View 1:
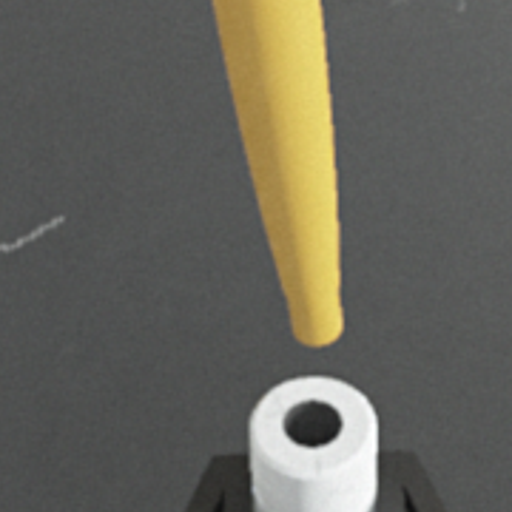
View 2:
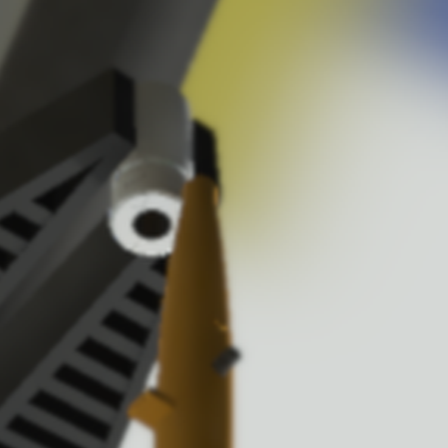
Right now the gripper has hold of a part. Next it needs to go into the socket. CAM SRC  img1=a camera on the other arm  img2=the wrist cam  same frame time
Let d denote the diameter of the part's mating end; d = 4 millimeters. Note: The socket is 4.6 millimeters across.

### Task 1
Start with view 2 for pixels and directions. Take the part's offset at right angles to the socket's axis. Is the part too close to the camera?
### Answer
Yes.

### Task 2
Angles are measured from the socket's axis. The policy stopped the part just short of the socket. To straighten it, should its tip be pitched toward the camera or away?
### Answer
Its tip should be pitched toward the camera.

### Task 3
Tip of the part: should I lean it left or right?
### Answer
Left.

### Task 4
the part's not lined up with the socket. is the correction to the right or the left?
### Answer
to the left

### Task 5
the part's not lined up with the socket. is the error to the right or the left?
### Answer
to the right
